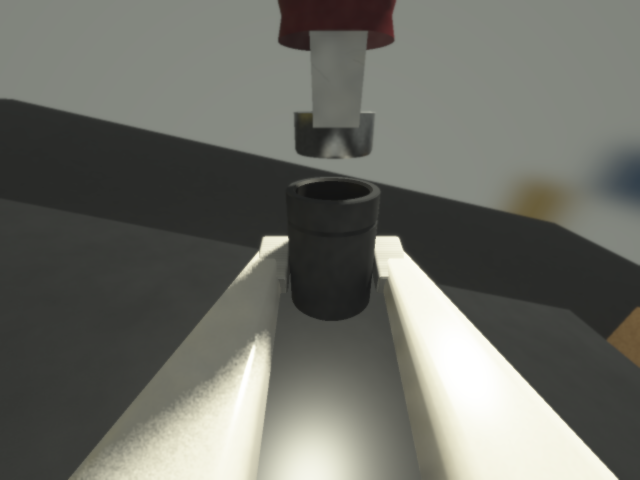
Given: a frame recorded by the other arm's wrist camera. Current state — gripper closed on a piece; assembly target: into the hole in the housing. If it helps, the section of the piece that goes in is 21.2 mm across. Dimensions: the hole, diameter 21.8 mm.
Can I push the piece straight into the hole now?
Yes. It's lined up and straight, so guide it straight in.
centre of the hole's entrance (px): (332, 187)
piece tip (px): (333, 152)
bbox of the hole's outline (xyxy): [295, 178, 370, 199]
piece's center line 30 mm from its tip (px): (336, 16)
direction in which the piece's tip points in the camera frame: [0.00, 0.90, 0.44]
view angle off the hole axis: 74.3°
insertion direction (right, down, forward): [0.00, 0.90, 0.44]
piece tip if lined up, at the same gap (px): (333, 152)
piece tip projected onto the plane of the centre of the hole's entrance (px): (332, 187)
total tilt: 0.0°
